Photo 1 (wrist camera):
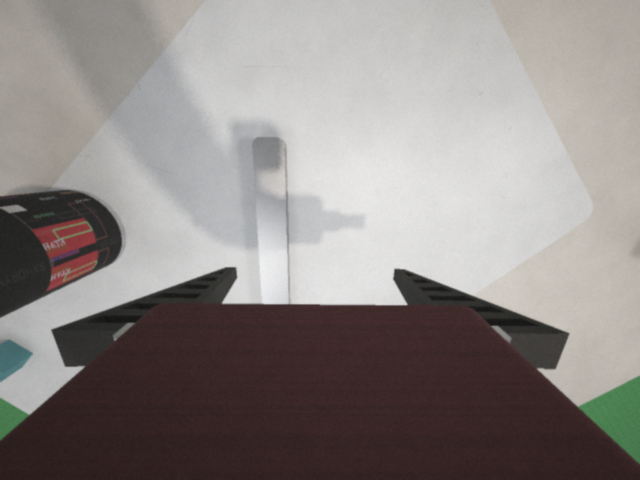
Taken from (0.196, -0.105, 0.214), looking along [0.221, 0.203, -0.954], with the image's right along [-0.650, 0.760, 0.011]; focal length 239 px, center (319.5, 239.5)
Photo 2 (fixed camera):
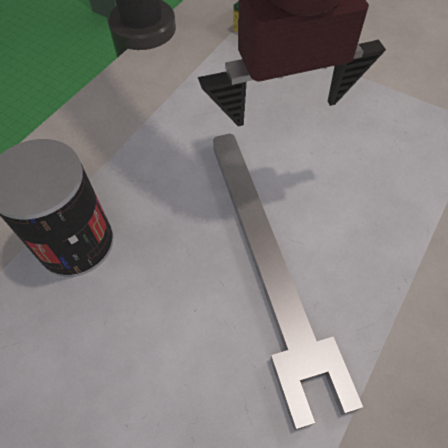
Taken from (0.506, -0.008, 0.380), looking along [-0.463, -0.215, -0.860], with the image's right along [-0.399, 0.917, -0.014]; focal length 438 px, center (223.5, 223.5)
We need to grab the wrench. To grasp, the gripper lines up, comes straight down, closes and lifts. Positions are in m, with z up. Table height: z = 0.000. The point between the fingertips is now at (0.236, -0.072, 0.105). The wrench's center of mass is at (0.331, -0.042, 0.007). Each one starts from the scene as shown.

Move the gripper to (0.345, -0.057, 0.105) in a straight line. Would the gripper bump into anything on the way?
No

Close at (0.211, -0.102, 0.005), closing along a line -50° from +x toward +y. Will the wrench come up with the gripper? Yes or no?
No

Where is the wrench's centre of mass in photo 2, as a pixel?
(270, 267)

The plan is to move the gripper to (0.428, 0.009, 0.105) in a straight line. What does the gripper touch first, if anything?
Nothing
